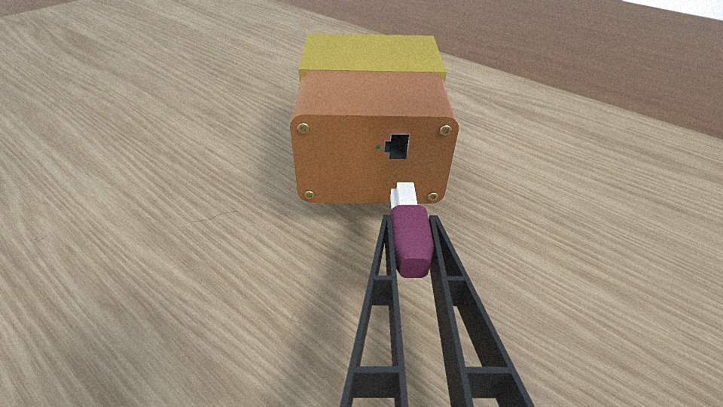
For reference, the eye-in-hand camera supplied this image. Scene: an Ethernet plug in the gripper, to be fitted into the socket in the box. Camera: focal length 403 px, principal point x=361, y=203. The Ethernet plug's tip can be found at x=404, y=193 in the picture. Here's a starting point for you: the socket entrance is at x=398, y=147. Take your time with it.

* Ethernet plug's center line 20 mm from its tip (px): x=408, y=227
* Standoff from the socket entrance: 11.8 mm
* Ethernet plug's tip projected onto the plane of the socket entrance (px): x=401, y=175

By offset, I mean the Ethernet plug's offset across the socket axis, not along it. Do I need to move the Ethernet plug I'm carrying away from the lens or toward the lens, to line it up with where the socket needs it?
I need to move it toward the lens.

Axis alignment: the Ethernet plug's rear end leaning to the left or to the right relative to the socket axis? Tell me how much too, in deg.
0.5° right

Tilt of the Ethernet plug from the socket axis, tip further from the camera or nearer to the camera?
Further

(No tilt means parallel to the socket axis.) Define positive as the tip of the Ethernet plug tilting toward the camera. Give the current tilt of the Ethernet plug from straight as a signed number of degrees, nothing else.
-1.5

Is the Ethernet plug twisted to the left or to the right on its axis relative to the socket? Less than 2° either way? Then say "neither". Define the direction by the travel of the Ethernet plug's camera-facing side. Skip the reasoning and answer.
neither
